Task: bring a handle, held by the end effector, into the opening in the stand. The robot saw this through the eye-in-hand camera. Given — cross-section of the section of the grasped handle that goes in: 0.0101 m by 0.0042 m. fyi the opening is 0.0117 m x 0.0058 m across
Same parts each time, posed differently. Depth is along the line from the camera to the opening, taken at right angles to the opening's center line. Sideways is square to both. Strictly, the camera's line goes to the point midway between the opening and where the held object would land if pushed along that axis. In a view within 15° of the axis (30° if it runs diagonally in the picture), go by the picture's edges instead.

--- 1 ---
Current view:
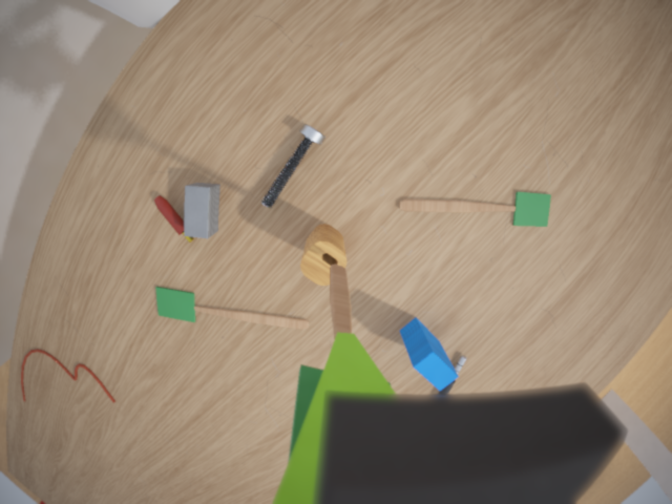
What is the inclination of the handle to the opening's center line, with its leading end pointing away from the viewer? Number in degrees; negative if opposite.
0
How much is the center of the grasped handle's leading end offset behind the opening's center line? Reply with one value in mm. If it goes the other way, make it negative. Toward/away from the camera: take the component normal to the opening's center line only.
1
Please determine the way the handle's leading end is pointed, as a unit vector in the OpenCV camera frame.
[-0.02, -0.29, 0.96]

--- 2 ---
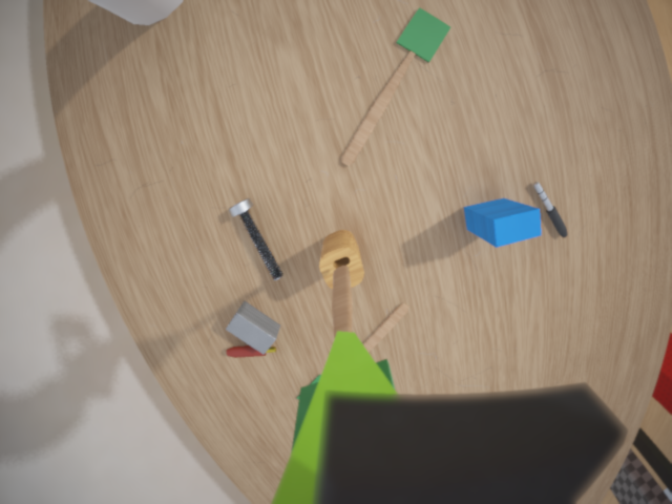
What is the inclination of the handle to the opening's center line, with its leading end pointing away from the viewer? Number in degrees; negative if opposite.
0
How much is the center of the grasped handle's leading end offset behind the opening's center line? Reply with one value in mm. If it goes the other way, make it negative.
1
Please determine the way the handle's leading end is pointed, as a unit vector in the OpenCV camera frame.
[0.00, -0.28, 0.96]

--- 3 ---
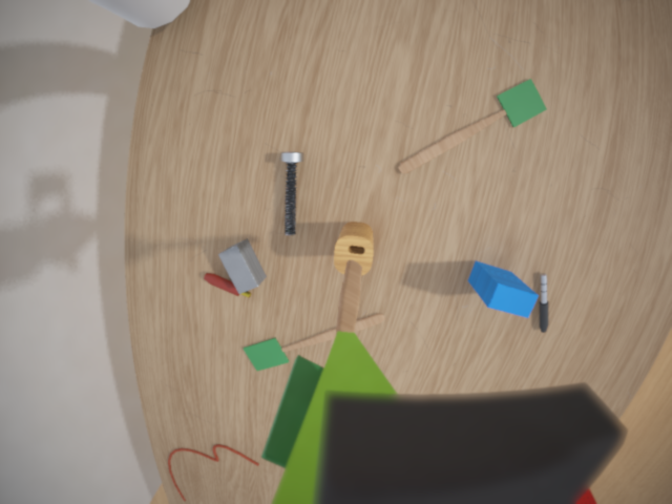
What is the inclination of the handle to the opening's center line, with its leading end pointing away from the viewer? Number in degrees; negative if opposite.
-3
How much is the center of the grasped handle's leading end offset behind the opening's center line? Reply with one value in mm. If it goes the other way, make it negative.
2
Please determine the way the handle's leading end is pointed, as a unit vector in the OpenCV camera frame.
[0.10, -0.32, 0.94]

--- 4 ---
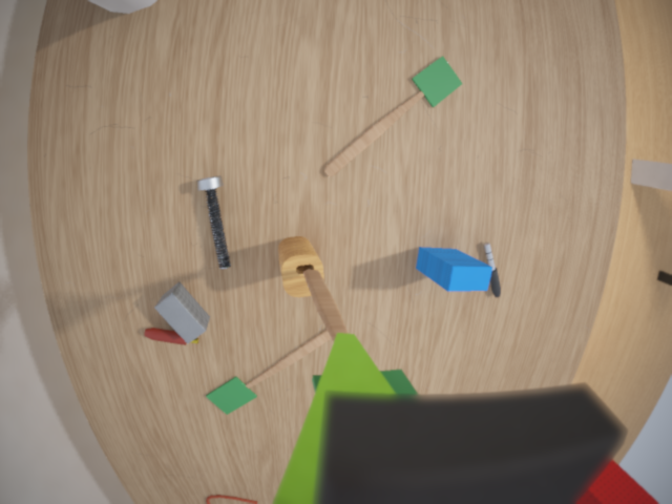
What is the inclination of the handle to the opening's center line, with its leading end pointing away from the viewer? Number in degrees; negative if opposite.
0
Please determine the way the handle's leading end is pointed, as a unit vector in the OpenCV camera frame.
[-0.21, -0.26, 0.94]

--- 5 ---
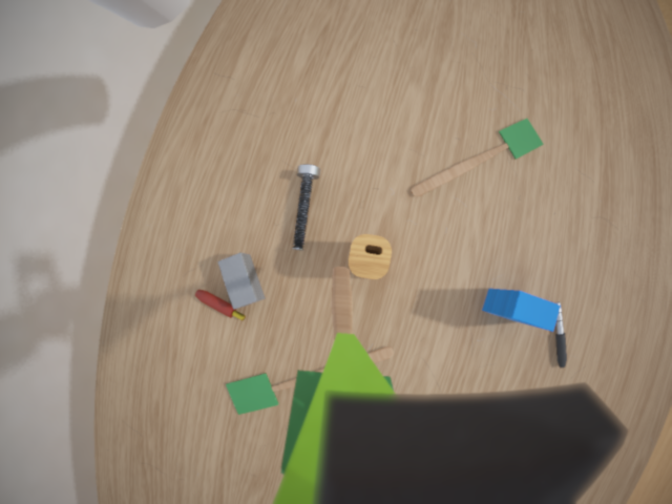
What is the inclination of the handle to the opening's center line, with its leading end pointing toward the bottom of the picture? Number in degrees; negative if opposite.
-21
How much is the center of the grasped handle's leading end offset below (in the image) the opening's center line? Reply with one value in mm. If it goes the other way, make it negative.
12
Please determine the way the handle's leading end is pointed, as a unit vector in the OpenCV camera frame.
[0.00, -0.28, 0.96]

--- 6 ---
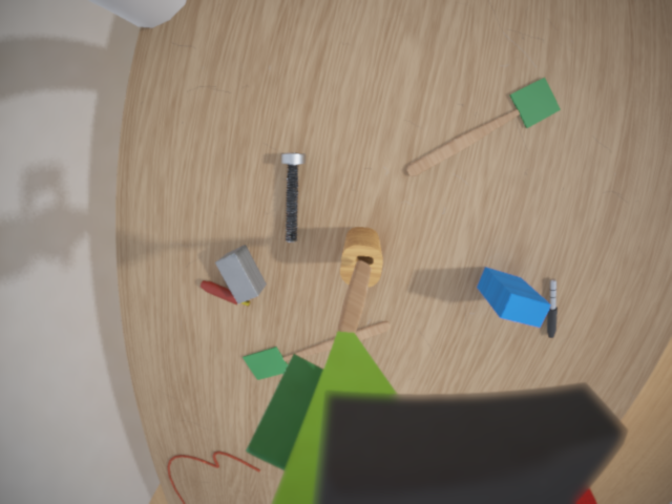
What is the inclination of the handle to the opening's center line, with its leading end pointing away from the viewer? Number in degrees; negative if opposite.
-1
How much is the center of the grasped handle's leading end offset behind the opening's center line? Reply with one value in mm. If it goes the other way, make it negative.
0
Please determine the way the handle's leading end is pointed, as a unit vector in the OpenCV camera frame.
[0.17, -0.31, 0.94]

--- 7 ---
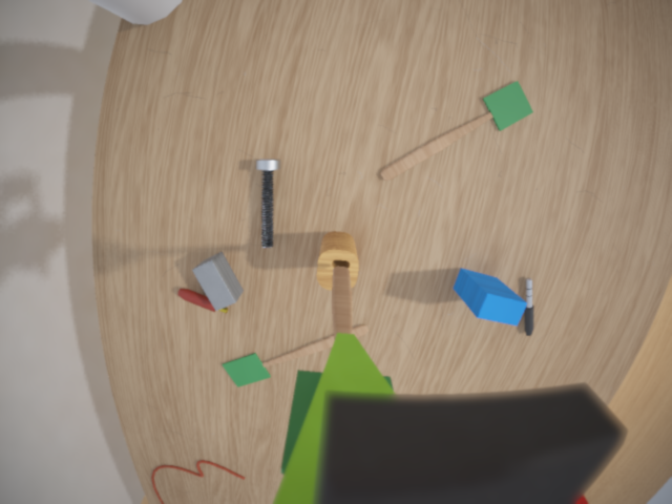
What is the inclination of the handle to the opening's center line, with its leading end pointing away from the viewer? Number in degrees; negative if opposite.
0
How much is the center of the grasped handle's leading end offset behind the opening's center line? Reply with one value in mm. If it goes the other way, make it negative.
0
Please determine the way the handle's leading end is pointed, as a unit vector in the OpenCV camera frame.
[0.00, -0.28, 0.96]

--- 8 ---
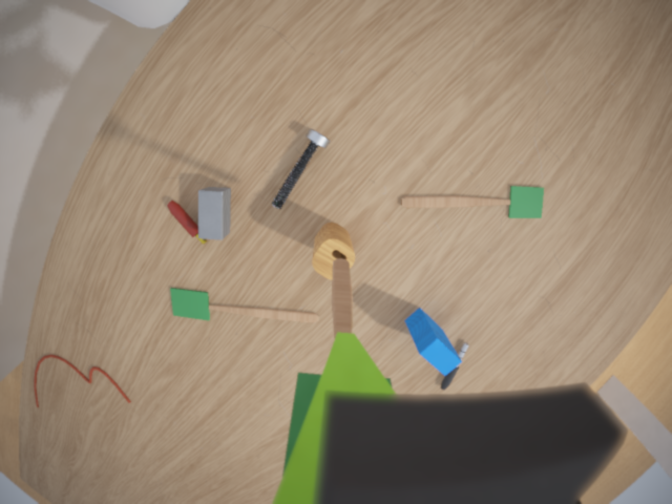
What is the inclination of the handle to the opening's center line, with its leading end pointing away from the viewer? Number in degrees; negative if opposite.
-1
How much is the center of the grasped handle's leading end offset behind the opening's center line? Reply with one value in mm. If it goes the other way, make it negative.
-6
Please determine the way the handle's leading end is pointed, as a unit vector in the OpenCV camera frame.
[0.00, -0.34, 0.94]
